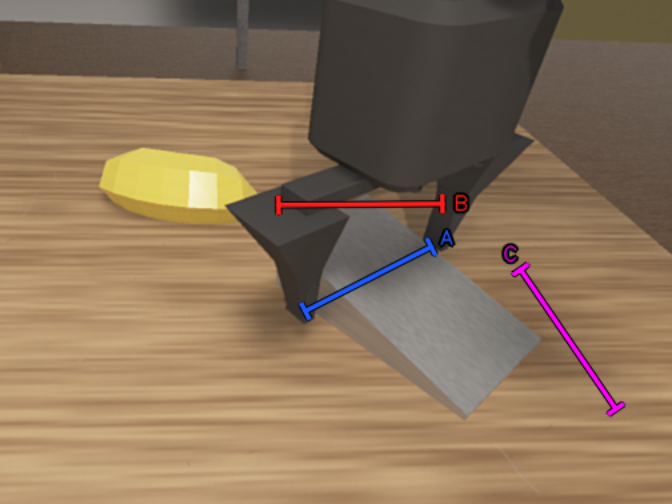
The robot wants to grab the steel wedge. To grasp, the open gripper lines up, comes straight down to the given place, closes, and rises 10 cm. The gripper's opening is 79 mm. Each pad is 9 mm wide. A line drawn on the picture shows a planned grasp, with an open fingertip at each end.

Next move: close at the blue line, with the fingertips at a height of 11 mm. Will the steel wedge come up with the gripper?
Yes
